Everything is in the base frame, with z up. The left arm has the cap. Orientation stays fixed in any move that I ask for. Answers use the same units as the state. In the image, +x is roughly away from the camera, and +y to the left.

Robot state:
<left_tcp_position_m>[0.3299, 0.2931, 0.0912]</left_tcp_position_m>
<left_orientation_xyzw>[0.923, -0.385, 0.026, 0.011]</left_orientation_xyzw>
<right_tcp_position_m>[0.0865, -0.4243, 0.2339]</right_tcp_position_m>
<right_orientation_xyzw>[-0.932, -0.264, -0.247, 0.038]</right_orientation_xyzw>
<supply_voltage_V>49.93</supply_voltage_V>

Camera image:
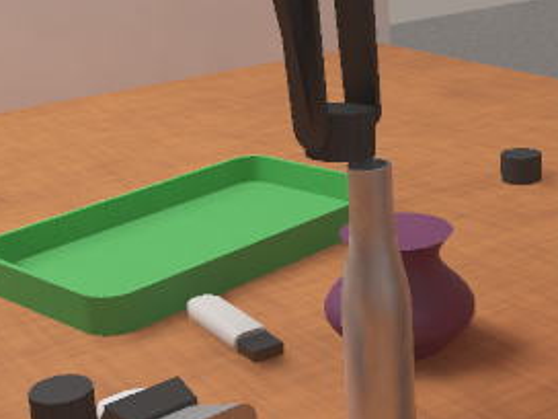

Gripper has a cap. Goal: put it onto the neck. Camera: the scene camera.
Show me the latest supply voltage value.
49.93 V
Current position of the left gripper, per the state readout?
[0.3299, 0.2931, 0.0912]
